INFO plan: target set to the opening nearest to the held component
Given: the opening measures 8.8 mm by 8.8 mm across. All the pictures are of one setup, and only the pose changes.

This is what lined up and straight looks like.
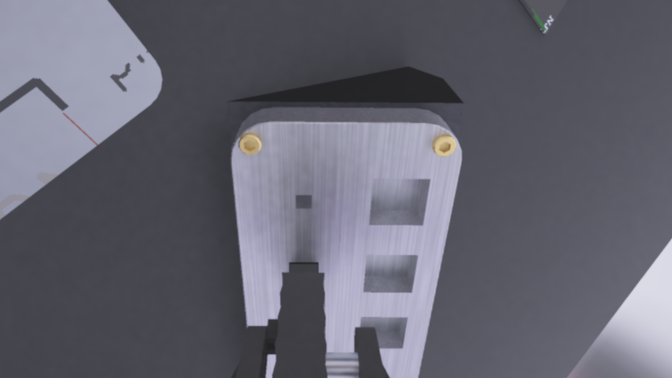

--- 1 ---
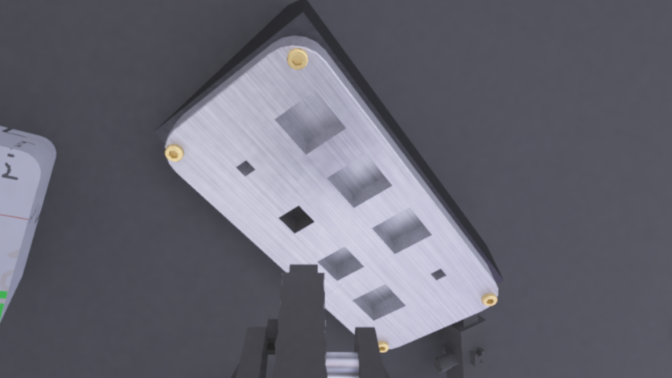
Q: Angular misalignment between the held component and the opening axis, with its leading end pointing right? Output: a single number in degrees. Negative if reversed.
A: 0
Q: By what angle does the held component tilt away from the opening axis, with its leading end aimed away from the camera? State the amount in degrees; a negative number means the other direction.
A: 3
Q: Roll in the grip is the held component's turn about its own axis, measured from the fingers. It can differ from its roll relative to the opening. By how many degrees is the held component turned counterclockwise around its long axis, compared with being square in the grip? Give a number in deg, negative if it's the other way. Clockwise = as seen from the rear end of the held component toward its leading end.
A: 0
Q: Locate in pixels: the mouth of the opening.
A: [296, 219]
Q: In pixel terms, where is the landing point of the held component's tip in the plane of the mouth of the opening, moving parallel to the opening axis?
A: [305, 226]
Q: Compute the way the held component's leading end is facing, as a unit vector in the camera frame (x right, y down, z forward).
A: [0.01, -0.49, 0.87]
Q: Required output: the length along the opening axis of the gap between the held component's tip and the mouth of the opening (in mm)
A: 21.8 mm
